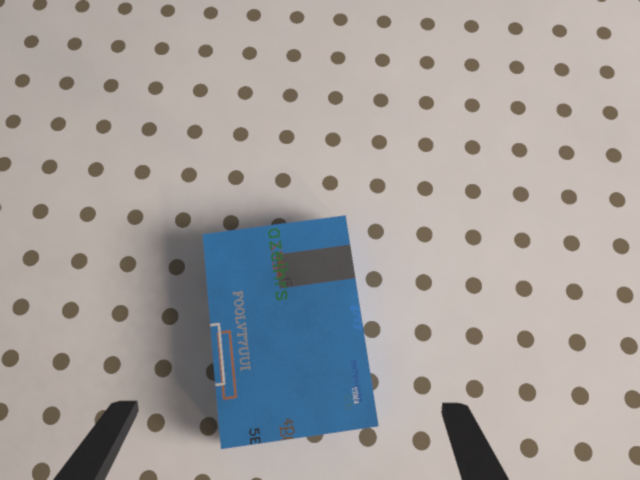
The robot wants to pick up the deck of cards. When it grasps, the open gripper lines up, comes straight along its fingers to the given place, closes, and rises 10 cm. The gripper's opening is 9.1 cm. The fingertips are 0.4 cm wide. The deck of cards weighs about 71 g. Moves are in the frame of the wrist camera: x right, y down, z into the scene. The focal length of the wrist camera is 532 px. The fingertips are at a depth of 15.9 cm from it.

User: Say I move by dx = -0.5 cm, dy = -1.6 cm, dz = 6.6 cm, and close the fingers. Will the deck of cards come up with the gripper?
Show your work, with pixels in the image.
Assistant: Open fingertips: (180, 319) and (395, 320)
Their height above the table: 0.6 cm
Way in: clear.
The fingers overlap it by 1.5 cm from their tips.
Width at the pads: 6.2 cm
Once gripped, the pads press on it about 10° from head-on.
Weight: about 71 g
Center of mass: (288, 327)
The pads can hold that.
Answer: Yes.
